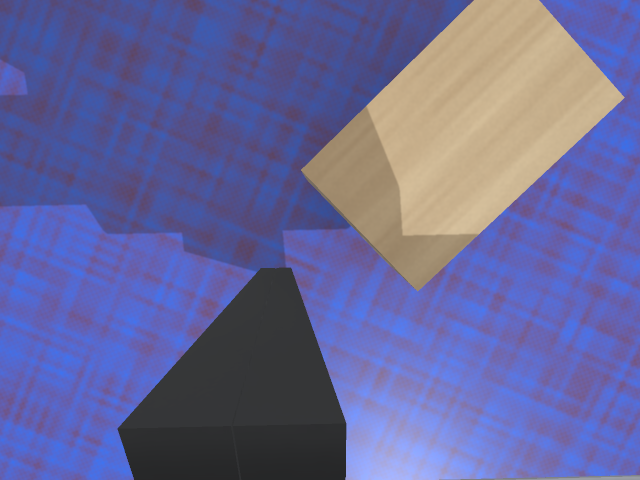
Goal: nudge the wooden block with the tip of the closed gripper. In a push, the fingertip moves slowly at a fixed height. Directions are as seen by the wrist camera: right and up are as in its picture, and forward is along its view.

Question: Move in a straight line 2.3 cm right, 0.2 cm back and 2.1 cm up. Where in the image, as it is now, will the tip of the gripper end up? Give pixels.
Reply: [373, 201]

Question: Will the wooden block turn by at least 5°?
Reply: No.
